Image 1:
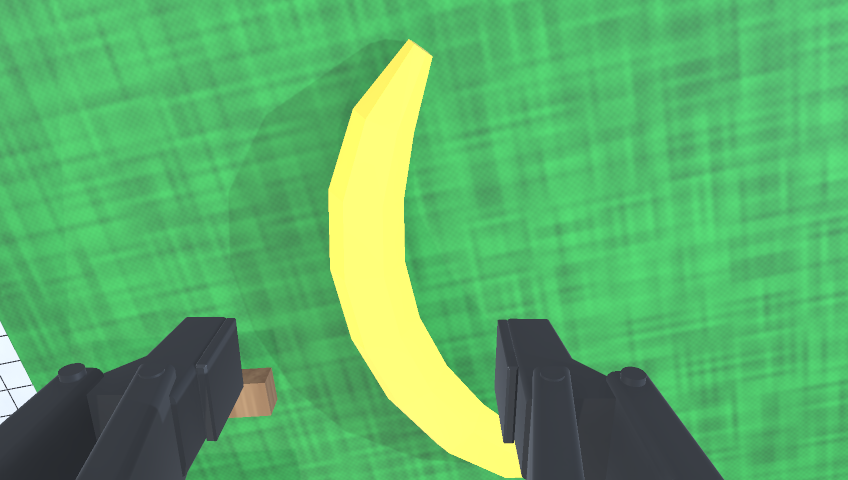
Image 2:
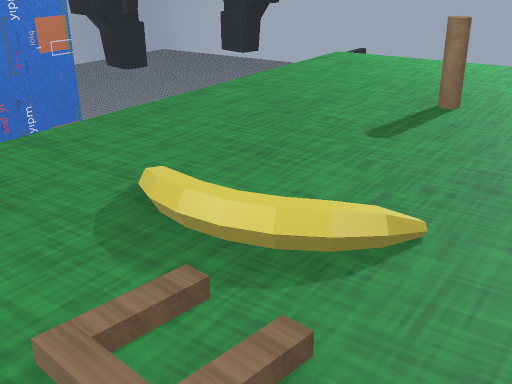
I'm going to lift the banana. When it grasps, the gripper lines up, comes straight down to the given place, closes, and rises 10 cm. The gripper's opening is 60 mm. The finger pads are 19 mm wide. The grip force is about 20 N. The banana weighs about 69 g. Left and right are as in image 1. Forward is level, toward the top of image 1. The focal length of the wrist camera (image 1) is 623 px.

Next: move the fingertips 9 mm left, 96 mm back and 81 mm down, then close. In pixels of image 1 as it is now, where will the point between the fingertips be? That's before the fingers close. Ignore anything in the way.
(373, 453)

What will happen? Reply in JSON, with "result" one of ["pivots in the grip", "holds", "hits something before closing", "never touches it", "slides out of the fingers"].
{"result": "hits something before closing"}

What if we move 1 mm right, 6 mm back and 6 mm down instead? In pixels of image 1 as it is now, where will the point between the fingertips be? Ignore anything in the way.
(375, 362)

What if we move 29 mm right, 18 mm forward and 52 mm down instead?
(478, 213)

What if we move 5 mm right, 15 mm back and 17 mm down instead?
(393, 370)

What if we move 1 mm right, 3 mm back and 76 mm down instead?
(392, 247)

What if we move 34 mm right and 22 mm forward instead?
(515, 269)

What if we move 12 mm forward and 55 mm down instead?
(383, 226)

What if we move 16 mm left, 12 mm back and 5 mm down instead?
(309, 382)

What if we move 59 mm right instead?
(618, 354)
